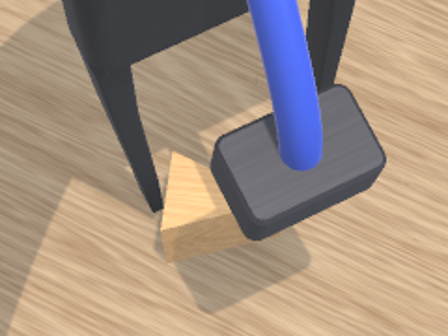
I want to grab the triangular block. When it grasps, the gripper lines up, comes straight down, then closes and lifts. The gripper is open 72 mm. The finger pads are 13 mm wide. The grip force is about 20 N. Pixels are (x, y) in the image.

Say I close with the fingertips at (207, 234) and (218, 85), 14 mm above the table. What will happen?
A finger hits the triangular block on the way in.
